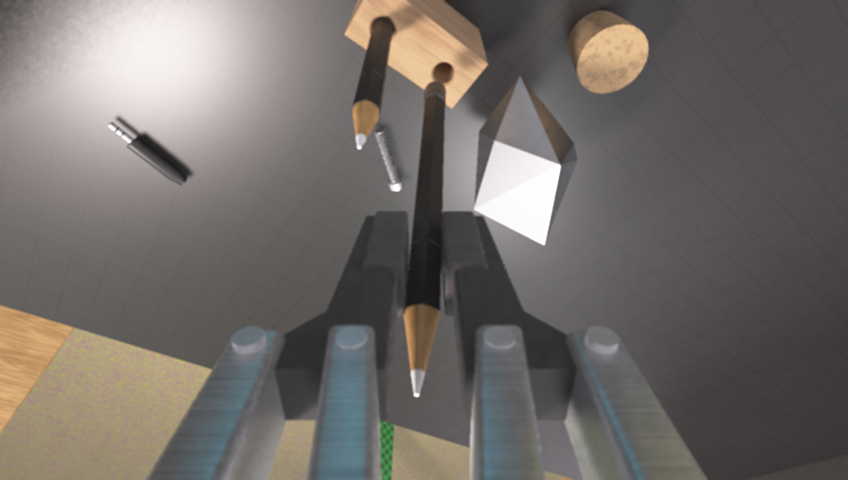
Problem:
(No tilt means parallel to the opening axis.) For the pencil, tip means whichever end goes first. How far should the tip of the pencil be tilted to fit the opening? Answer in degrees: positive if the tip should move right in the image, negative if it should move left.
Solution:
-3°
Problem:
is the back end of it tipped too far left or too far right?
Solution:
left
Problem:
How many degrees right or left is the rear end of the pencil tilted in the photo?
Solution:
3° left.
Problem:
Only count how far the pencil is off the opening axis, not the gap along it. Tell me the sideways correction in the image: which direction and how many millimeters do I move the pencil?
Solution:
Right, 3.9 mm
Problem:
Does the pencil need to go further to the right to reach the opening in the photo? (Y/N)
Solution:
Y
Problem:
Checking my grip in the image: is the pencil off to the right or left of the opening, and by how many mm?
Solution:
Left, 3.9 mm
